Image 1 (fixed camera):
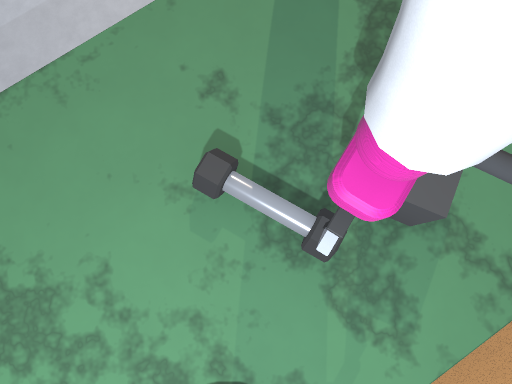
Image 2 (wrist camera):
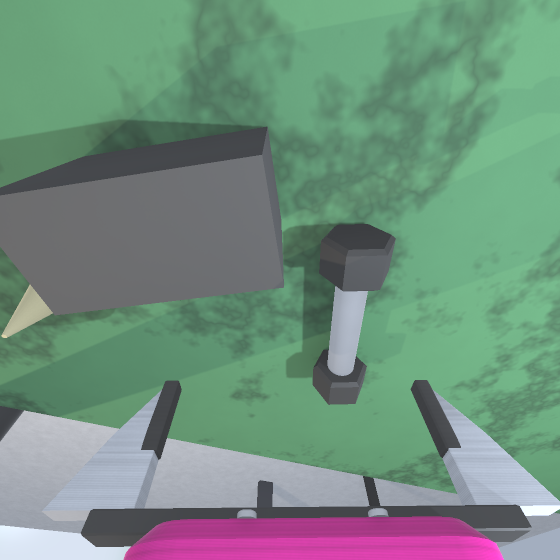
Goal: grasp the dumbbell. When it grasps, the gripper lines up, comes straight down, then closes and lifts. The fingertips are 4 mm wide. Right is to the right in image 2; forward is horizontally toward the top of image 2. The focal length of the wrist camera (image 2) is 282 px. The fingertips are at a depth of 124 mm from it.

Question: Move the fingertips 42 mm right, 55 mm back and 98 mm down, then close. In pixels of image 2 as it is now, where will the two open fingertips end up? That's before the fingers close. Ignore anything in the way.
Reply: (277, 321) and (398, 322)

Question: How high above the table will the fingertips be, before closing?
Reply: 18 mm

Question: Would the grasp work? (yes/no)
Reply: yes

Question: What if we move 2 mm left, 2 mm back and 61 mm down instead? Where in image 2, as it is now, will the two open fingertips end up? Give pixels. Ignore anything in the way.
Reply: (205, 301) and (369, 301)

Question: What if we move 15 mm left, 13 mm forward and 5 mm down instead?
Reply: (142, 355) and (380, 355)
